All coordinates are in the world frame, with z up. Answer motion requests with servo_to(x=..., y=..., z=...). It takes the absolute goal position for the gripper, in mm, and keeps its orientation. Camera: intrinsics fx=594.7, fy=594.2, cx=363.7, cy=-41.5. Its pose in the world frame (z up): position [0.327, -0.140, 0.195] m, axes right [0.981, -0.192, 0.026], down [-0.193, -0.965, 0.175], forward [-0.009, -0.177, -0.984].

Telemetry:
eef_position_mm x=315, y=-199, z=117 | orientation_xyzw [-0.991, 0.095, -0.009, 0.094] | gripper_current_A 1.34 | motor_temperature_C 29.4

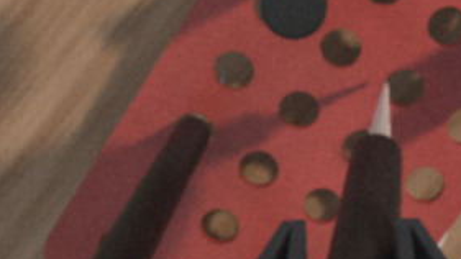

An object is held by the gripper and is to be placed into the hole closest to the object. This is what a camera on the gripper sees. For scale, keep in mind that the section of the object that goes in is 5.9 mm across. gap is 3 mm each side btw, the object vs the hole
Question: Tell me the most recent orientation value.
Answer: [-0.991, 0.095, -0.009, 0.094]
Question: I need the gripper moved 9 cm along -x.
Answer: servo_to(x=225, y=-199, z=117)
